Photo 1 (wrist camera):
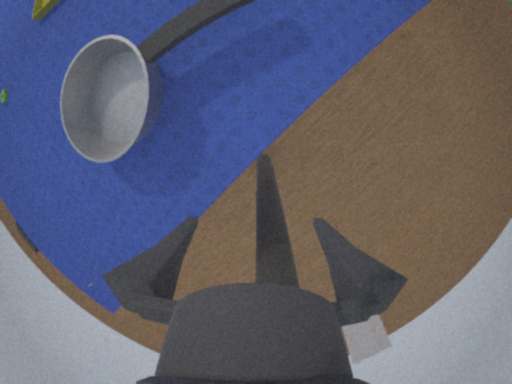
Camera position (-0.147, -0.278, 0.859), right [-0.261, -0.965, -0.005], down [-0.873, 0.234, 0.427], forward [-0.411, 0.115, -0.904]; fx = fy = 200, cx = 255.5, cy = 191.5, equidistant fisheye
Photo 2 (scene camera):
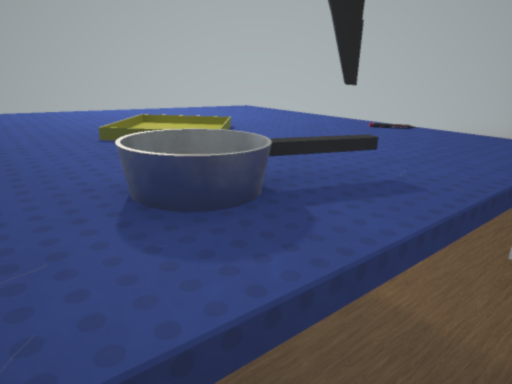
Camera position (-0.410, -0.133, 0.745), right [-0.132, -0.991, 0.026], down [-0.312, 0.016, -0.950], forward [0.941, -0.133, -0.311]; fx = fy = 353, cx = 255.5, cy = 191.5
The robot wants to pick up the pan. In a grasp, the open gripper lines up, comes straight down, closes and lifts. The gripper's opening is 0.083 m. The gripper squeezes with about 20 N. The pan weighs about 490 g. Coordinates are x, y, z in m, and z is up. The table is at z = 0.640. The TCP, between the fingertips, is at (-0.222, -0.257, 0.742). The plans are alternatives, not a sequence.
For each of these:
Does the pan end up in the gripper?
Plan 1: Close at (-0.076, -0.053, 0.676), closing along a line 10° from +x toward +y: No.
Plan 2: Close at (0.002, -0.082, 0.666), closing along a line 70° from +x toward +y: No.
